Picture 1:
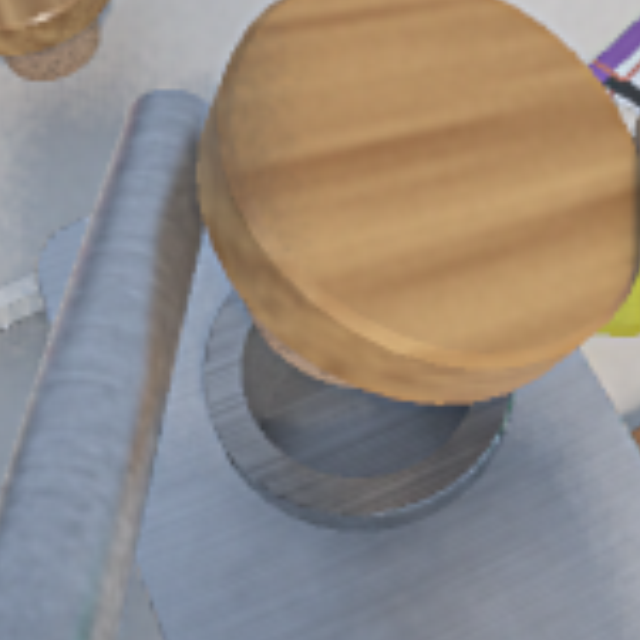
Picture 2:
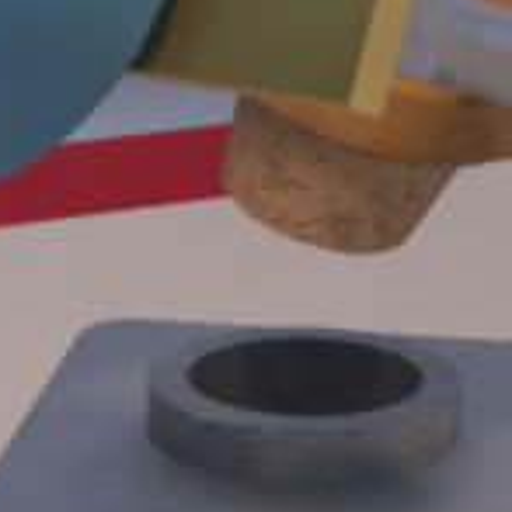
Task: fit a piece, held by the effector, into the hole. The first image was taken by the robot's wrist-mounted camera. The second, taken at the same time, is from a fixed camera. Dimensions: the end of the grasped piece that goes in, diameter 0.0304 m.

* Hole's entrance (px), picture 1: (358, 364)
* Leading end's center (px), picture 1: (351, 278)
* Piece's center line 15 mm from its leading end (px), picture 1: (399, 214)
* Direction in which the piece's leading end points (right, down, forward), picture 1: [-0.33, 0.56, 0.76]
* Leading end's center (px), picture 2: (316, 199)
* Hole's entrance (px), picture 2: (304, 375)
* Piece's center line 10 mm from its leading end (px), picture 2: (345, 133)
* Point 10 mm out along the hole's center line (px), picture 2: (308, 305)
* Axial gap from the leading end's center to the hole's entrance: 2.46 cm
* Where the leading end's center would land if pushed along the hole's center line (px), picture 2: (304, 375)
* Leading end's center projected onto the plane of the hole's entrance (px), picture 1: (359, 363)
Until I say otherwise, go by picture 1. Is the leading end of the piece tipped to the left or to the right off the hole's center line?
Left
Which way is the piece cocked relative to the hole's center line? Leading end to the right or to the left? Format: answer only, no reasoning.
Left
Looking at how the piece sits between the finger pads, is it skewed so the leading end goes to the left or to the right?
Left
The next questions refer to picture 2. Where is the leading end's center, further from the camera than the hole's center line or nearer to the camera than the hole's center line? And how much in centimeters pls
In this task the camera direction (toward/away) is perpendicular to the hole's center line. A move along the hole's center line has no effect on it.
0.01 cm further
